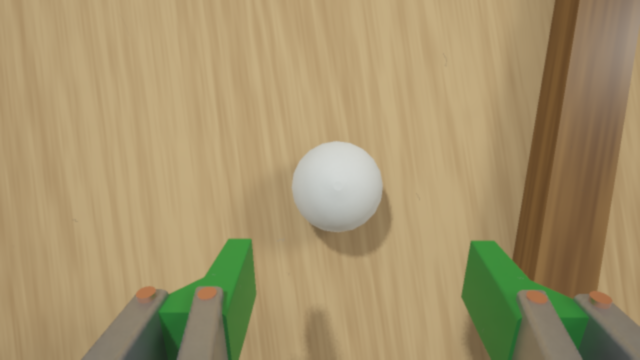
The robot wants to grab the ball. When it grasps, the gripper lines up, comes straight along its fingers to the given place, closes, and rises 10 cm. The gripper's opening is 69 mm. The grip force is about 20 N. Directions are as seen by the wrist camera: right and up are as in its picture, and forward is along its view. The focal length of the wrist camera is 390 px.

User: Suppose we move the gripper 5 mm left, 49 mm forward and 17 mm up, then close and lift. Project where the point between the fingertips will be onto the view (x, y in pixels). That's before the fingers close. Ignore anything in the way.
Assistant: (336, 207)

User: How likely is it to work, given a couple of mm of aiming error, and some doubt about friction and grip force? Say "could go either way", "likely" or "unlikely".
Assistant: likely
